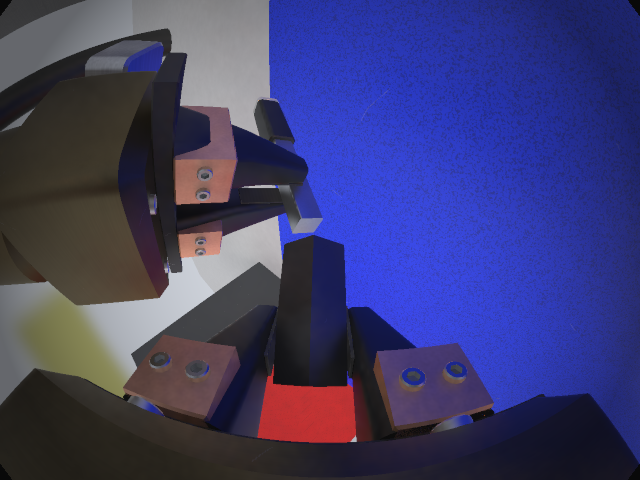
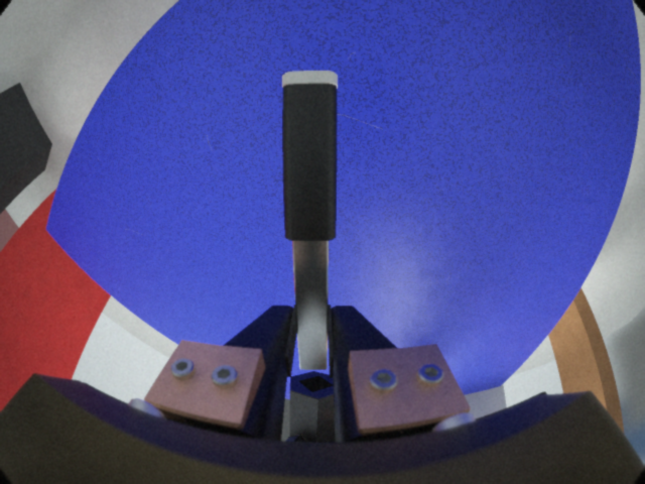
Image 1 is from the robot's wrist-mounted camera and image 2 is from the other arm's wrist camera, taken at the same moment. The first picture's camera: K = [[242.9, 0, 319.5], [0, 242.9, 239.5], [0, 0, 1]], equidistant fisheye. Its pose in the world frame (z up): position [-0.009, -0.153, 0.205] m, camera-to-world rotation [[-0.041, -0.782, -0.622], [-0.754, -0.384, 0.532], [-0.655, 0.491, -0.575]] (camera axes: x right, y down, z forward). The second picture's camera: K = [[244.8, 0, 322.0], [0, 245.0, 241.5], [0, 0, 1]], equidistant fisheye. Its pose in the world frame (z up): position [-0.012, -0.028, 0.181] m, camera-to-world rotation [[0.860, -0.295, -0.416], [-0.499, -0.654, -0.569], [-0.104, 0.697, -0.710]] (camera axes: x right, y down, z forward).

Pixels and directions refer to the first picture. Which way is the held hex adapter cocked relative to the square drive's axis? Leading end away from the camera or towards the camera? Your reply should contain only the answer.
away
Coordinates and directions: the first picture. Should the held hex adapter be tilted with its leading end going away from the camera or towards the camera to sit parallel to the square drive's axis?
towards
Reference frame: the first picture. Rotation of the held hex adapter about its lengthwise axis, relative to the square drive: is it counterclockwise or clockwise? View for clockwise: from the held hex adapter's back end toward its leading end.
clockwise
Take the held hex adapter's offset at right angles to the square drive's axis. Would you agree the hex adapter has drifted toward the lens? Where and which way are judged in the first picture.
Yes
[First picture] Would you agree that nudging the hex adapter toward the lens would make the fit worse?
Yes
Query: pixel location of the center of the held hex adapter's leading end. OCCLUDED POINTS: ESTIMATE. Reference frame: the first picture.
(314, 252)
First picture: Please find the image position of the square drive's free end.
(307, 225)
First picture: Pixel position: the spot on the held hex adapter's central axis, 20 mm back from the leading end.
(312, 308)
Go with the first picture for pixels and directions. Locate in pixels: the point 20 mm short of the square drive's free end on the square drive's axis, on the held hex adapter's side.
(325, 274)
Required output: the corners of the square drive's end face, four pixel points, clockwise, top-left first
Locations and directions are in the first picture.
(300, 218), (323, 218), (313, 232), (291, 233)
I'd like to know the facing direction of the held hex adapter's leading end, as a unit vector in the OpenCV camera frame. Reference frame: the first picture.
[0.02, -0.84, 0.54]
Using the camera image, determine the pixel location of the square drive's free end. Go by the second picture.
(313, 360)
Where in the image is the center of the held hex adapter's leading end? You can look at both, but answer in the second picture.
(315, 383)
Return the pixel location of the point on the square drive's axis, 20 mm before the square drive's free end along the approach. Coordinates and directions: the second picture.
(314, 393)
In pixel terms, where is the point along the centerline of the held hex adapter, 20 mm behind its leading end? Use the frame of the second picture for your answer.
(313, 422)
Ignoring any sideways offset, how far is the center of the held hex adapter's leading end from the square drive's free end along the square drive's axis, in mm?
11.6 mm
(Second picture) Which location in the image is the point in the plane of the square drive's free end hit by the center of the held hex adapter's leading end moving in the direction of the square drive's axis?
(315, 363)
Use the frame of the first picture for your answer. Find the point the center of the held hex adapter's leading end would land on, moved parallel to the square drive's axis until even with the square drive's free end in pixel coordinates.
(304, 225)
